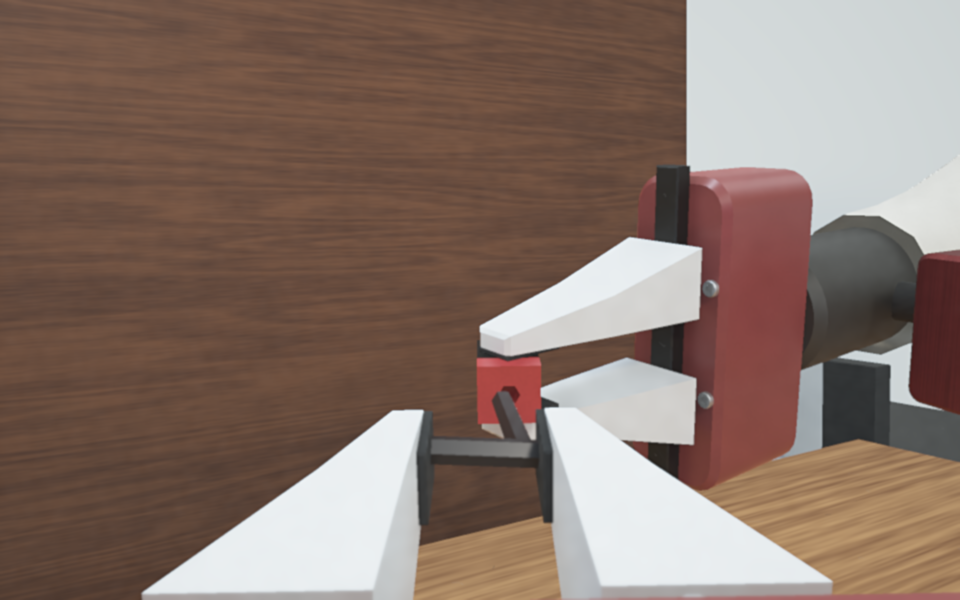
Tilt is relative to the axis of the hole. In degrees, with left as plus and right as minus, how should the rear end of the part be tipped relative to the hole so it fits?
+4°
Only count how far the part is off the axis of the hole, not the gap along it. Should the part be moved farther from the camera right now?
Yes
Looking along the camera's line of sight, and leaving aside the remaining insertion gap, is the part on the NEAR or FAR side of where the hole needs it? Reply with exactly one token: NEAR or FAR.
NEAR
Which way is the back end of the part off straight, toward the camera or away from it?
Toward the camera, by 8°.
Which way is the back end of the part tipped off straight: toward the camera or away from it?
The back end is tipped toward the camera.
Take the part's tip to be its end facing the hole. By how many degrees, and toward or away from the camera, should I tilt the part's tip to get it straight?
8 degrees, toward the camera.
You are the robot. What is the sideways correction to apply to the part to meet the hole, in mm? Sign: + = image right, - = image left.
+1.7 mm
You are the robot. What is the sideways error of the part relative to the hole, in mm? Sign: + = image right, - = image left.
-1.7 mm
